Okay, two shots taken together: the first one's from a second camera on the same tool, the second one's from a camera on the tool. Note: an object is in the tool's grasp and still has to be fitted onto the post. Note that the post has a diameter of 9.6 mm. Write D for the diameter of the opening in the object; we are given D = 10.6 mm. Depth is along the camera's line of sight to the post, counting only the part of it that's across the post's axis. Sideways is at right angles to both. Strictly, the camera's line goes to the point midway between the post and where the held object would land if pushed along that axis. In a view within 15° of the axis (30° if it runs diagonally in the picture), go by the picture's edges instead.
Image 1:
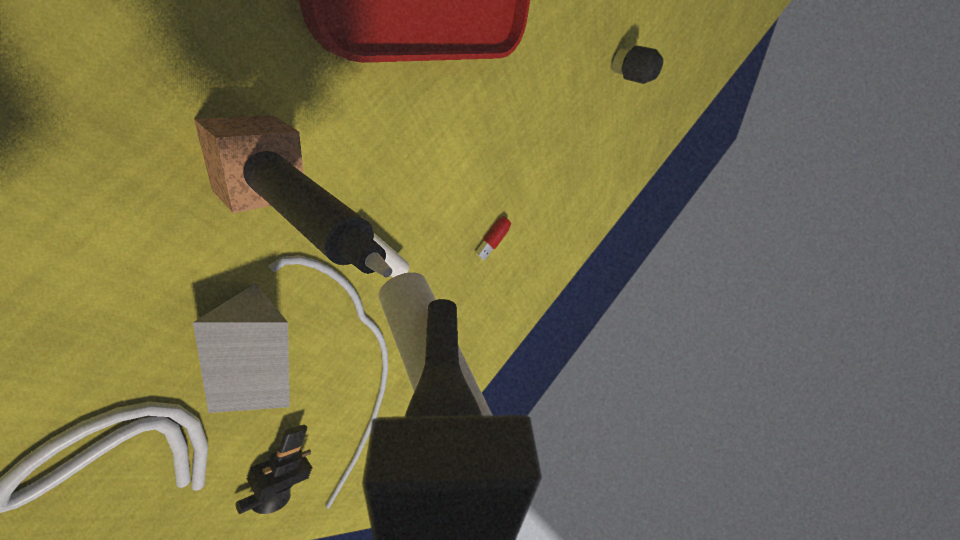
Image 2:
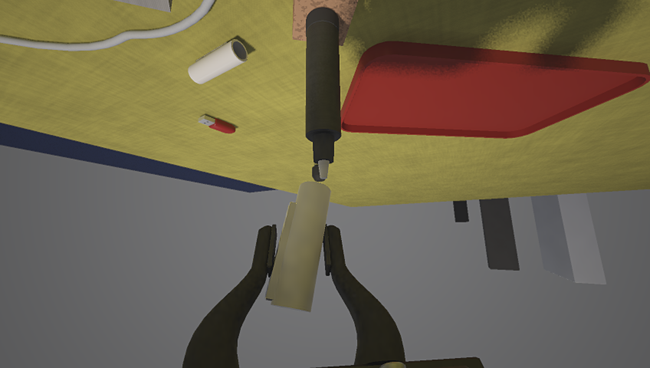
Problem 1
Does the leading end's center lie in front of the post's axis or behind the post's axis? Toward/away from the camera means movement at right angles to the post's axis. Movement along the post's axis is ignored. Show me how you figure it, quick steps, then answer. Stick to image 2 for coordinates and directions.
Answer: Image 2: leading end at [315, 189], post at [323, 178]
Image 1: leading end at [402, 288], post at [387, 272]
Let g be the gap along the axis, d the offset away from image 2's camera, and s the offset to the right in image 2
s ≈ -3.6 mm
In image 2 it looks 4.5 mm out along the axis: 0.98 g + 0.22 d = 4.5
In image 1 it looks 0.8 mm across the axis (down is positive): -0.87 d - 0.5 s = 0.8
Solving: g = 4.3 mm, d = 1.1 mm
=> behind

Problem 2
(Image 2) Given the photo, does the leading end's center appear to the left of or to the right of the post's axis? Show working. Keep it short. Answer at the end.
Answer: Leading end at [315, 189], post at [323, 178]
Gap along the axis ≈ 4.4 mm
Pushed straight on, it lands at [315, 178]
Its miss has a component of 8.5 px to the left
Scale that way ≈ 2.4 px/mm
Offset = 8.5 / 2.4 = 3.5 mm
=> left

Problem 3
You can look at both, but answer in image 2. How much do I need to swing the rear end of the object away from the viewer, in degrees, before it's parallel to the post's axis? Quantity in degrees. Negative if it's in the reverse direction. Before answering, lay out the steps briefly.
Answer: If it were straight, the object would be seen about 80° from end-on
It's seen about 62° from end-on
Its rear end leans 80 - 62 = 18° toward the viewer, so its leading end points away from the viewer
=> +18
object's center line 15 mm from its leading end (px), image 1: [422, 334]
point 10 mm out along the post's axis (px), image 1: [411, 292]
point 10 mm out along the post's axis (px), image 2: [324, 202]
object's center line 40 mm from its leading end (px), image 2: [293, 292]
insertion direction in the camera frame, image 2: [-0.01, -0.98, 0.20]
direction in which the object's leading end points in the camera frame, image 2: [0.16, -0.85, 0.50]
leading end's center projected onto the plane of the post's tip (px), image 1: [393, 280]

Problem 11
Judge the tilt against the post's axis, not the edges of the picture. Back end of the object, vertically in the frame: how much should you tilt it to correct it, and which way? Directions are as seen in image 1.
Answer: 21°, up

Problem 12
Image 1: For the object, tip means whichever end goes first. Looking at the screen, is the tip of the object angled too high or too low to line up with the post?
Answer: Too high
